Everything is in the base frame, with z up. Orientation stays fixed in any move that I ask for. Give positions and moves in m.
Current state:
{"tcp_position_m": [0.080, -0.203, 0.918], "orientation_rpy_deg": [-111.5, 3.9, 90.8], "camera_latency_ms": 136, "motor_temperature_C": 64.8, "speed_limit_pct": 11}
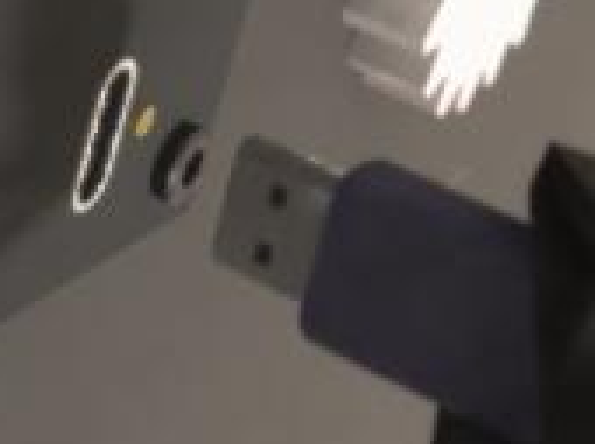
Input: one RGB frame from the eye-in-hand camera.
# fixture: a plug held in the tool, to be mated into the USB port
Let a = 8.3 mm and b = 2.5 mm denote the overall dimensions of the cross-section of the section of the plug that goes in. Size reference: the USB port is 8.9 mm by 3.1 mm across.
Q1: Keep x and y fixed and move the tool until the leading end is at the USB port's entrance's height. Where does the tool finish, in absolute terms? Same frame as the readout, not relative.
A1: [0.080, -0.203, 0.909]
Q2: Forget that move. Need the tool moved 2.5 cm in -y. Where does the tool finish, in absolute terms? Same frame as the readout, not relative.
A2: [0.080, -0.228, 0.918]
